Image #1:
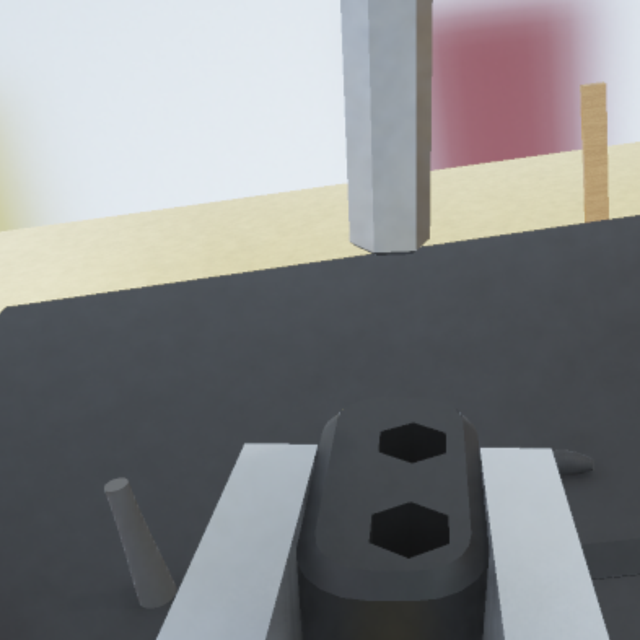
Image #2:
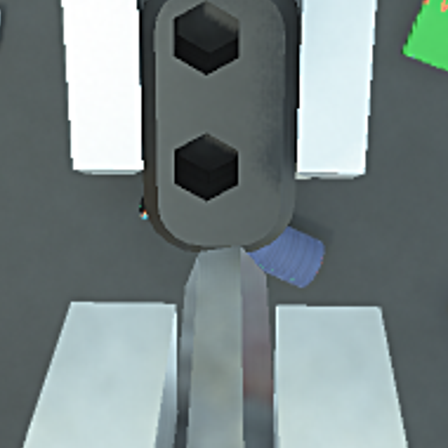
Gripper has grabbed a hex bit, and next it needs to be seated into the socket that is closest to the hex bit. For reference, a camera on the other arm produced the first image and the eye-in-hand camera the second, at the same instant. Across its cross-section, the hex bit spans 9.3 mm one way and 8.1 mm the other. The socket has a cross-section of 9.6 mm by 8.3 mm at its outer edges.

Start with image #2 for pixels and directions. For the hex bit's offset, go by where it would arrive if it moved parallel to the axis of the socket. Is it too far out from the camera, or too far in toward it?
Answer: Too far out from the camera, 4.6 mm.
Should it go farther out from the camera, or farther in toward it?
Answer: Farther in toward the camera, 4.6 mm.
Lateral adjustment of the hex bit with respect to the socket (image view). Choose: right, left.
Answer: Left
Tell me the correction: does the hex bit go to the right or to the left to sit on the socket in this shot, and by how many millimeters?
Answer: To the left, 3.3 millimeters
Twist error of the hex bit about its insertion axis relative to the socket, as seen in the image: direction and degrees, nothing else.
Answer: clockwise 20°
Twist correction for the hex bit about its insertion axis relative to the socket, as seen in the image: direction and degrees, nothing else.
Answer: counterclockwise 20°
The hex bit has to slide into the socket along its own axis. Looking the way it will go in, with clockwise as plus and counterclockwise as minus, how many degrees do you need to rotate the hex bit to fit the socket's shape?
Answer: -20°
